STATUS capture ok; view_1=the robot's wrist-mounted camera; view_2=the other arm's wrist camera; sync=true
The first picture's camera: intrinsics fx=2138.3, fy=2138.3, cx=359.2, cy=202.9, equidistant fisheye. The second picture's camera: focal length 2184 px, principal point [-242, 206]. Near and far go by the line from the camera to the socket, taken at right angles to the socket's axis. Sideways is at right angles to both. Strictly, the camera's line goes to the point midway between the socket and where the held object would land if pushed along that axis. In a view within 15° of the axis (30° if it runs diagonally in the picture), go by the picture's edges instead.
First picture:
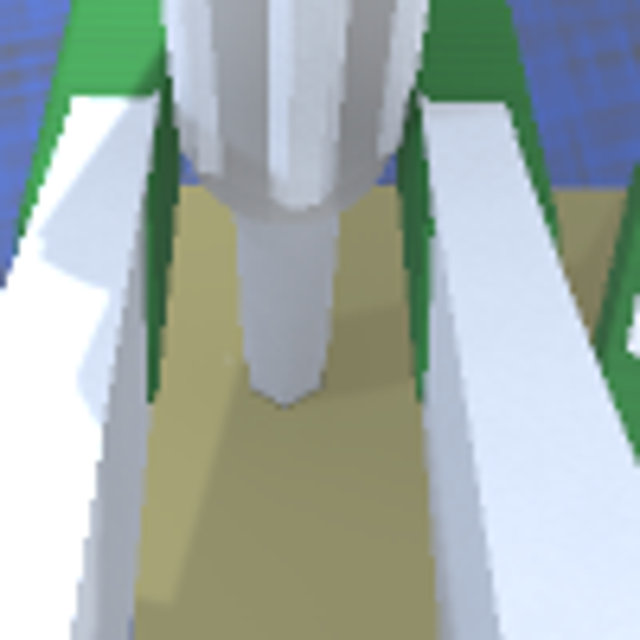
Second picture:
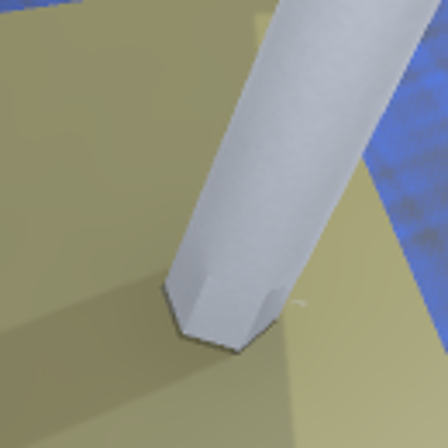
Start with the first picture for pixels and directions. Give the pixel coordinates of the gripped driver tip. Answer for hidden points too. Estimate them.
[285, 367]
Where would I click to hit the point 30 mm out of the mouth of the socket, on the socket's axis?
[285, 296]
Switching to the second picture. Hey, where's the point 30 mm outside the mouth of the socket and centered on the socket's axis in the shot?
[317, 89]
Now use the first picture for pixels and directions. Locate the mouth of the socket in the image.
[285, 368]
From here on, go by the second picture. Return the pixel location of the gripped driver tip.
[219, 303]
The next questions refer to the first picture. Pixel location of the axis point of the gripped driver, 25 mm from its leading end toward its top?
[285, 309]
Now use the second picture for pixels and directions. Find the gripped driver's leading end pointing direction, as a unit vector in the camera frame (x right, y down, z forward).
[-0.04, 0.53, 0.85]
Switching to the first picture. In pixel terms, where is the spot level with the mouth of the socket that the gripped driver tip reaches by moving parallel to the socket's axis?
[285, 368]
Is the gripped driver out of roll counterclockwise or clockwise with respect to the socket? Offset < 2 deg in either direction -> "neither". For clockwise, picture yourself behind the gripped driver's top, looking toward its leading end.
neither
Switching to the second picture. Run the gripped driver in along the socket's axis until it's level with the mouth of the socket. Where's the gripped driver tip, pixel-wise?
[219, 304]
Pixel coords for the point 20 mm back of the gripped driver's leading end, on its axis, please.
[281, 167]
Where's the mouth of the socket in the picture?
[218, 303]
